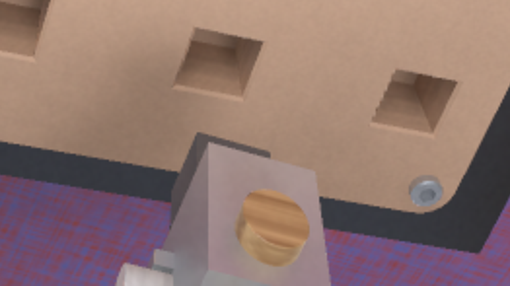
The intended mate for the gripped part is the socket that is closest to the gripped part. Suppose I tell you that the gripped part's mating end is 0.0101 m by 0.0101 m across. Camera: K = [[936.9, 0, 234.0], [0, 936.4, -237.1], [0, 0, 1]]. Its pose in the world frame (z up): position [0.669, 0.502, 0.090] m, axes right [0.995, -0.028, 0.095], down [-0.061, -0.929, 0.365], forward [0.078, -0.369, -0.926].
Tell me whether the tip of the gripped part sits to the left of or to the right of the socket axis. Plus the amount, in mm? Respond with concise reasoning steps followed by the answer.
Tip at [220, 169], socket at [219, 65]
Gap along the axis ≈ 19.1 mm
Pushed straight in, it lands at [210, 71]
Its miss has a component of 10.0 px to the left
Scale that way ≈ 6.7 px/mm
Offset = 10.0 / 6.7 = 1.5 mm
Final answer: Left, 1.5 mm
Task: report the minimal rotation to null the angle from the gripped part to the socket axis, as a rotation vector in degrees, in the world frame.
[1, 4, 0]
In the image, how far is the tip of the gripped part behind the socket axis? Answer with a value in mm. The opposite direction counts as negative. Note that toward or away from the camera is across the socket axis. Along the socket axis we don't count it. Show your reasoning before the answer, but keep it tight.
Tip at [220, 169], socket at [219, 65]
Gap along the axis ≈ 19.1 mm
Pushed straight in, it lands at [210, 71]
Its miss has a component of 4.8 px away from the viewer
Scale that way ≈ 5.4 px/mm
Offset = 4.8 / 5.4 = 0.9 mm
Final answer: +0.9
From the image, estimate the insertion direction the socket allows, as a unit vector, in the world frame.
[0.00, 0.00, -1.00]
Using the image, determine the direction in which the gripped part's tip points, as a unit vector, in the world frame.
[0.07, -0.03, -1.00]
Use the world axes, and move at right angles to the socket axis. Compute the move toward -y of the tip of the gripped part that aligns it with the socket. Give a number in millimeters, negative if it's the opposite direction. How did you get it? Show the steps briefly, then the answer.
Move to the right ≈ 1.5 mm, along [1.00, 0.06, 0.00]
Move away from the viewer ≈ -0.9 mm, along [0.06, -1.00, 0.00]
y: 1.5 × 0.06 + -0.9 × -1.0 = 1.0 mm
Final answer: -1.0
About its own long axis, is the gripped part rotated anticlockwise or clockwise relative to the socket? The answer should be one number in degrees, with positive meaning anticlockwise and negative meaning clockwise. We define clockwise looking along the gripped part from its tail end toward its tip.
-2
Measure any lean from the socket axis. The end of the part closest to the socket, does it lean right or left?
It leans right.
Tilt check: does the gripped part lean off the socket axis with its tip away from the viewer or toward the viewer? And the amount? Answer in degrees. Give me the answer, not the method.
Away, 2°
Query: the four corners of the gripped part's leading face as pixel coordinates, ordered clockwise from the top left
[198, 131], [267, 150], [242, 205], [174, 187]
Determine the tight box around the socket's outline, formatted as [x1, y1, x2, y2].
[175, 30, 264, 99]
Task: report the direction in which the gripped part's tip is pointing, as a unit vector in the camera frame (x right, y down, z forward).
[-0.02, -0.35, 0.94]
